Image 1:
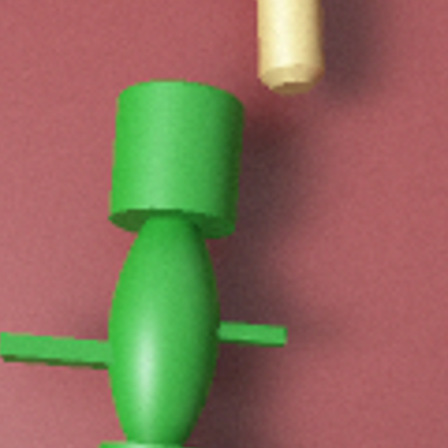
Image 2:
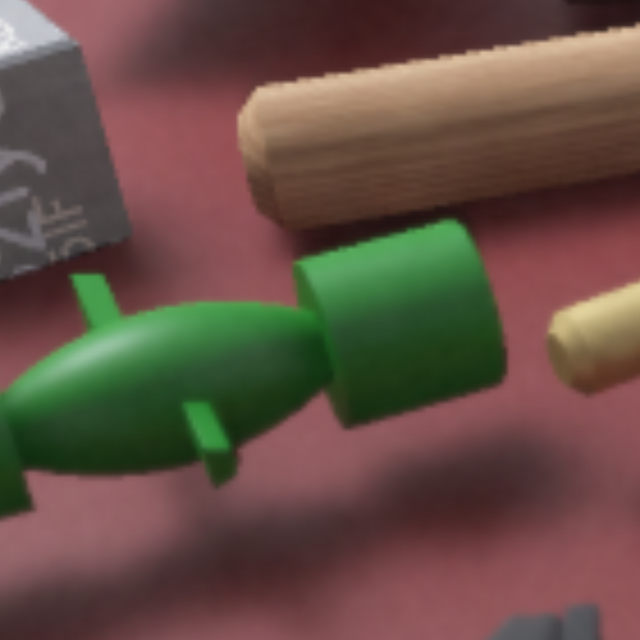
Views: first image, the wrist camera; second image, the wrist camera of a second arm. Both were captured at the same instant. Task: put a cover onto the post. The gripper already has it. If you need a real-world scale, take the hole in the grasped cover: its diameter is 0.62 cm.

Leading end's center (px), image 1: [181, 102]
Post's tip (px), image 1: [293, 88]
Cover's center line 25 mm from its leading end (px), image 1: [160, 381]
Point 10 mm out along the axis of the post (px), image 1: [298, 201]
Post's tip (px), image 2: [559, 359]
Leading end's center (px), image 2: [478, 302]
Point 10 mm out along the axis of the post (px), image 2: [417, 412]
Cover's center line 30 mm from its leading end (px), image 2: [27, 428]
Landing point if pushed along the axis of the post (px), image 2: [490, 298]
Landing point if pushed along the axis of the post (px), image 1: [181, 92]
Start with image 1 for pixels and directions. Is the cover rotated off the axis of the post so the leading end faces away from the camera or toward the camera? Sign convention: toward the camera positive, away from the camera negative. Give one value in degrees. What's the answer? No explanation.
-1
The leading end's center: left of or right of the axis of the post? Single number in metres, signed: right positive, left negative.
-0.0101
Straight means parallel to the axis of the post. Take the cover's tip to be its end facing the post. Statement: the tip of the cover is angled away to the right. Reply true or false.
true
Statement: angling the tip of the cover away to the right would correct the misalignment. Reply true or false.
false
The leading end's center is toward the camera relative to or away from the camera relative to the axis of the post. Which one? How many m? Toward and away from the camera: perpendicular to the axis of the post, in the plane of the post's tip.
Toward, 0.0011 m
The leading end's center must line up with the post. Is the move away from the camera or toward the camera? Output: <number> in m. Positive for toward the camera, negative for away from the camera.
-0.0011
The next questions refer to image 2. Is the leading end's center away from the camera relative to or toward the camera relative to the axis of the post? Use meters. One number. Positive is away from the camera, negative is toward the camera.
0.0086
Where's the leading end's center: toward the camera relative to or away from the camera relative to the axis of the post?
Away
